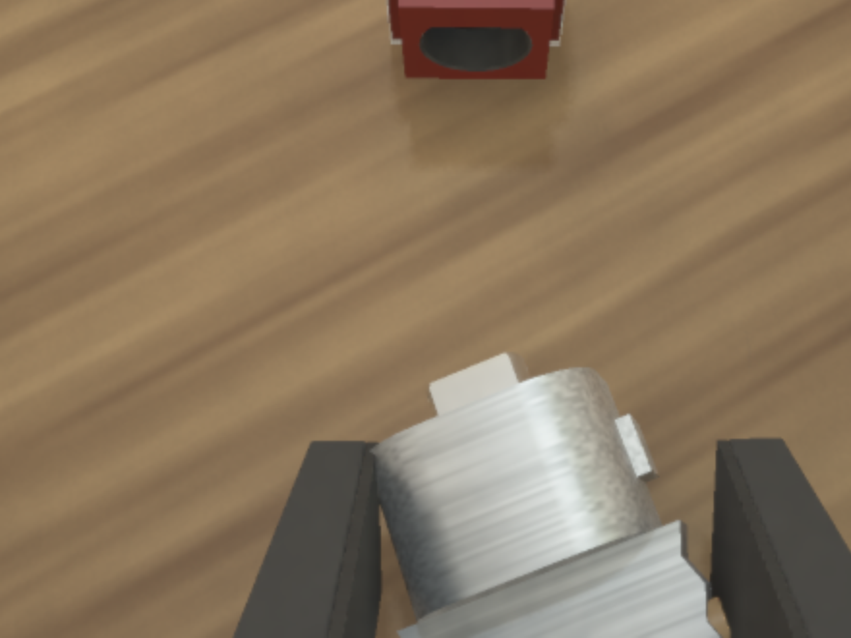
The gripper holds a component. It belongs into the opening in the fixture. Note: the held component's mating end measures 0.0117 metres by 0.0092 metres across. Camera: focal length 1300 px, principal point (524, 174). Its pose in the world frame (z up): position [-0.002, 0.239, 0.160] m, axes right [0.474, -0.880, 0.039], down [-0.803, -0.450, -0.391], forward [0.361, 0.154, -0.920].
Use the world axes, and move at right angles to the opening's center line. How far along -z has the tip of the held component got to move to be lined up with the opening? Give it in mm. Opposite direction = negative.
-3.0
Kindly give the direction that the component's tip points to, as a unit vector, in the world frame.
[0.67, 0.75, 0.01]
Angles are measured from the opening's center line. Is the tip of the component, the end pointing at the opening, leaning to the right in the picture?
No
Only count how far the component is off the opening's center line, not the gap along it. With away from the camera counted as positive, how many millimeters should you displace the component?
-3.0 mm
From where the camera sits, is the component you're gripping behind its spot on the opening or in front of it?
Behind
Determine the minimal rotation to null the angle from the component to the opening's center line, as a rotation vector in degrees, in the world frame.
[0, 0, -19]
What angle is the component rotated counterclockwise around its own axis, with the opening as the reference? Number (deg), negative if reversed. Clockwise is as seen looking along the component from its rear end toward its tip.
14.2
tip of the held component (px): (474, 372)
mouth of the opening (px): (475, 45)
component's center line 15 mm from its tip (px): (518, 499)
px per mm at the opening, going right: 8.1
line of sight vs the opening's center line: 61.3°
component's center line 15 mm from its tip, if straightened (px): (473, 507)
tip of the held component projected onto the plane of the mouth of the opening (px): (475, 56)
